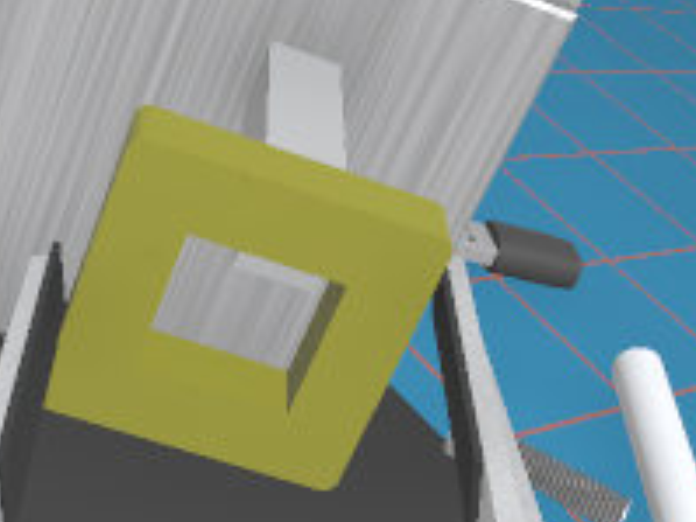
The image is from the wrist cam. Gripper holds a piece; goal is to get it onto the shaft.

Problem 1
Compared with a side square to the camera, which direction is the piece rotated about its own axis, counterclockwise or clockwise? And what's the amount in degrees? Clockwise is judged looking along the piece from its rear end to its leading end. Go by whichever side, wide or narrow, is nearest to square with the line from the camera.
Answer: Clockwise, 18°
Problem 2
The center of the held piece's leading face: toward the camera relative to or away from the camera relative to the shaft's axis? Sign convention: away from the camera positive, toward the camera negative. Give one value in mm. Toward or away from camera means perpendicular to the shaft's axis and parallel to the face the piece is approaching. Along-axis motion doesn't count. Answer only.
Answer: 1.6
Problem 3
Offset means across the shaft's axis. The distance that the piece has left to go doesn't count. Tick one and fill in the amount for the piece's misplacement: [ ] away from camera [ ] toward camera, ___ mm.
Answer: Away from camera, 1.6 mm
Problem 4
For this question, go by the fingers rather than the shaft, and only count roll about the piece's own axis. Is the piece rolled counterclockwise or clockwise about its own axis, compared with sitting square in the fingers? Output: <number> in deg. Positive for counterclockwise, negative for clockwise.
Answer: -21
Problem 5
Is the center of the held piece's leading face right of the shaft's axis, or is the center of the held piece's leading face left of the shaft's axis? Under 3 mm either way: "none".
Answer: Left
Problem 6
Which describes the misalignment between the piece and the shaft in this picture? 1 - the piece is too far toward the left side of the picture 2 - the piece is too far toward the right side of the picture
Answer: 1
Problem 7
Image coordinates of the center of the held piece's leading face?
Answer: (241, 286)
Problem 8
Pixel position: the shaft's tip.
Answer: (290, 244)
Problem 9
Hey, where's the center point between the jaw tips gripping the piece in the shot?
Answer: (248, 276)
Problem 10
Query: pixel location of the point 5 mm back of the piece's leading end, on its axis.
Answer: (240, 308)
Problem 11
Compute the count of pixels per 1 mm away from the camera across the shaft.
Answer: 6.7
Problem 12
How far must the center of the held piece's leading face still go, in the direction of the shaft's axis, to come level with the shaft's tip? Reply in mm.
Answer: 8.0 mm
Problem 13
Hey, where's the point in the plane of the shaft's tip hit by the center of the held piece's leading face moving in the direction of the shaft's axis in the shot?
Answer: (243, 253)
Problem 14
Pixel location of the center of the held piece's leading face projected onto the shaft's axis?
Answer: (290, 277)
